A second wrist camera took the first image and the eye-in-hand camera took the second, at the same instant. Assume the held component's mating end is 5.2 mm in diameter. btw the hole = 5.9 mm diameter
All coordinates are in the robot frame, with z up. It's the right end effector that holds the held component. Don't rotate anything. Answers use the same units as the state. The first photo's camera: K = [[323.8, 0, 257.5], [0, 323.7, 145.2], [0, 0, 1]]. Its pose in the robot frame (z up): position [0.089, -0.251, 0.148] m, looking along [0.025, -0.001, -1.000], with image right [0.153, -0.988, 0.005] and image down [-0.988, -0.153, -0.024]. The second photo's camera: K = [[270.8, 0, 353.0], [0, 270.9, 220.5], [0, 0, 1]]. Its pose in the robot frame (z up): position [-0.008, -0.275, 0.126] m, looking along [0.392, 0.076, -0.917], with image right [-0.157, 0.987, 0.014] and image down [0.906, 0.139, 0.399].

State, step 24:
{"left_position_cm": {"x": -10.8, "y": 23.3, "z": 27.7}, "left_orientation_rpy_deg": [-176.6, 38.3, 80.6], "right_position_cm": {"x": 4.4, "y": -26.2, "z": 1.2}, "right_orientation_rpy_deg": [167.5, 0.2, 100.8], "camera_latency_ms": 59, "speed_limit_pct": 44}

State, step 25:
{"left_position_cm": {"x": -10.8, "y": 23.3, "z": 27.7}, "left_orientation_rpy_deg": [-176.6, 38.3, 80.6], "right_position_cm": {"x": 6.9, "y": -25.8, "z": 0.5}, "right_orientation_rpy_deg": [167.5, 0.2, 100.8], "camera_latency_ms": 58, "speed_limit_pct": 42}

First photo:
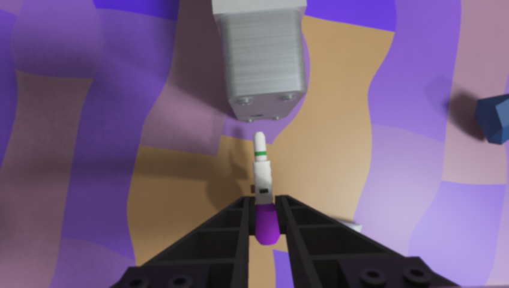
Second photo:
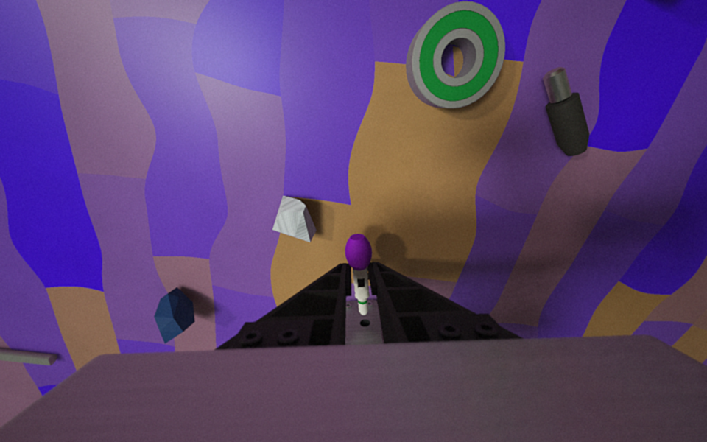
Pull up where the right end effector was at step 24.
{"x": 4.4, "y": -26.2, "z": 1.2}

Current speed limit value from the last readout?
42%

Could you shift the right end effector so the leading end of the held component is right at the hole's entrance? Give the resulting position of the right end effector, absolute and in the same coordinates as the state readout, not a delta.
{"x": 7.6, "y": -25.6, "z": 0.5}
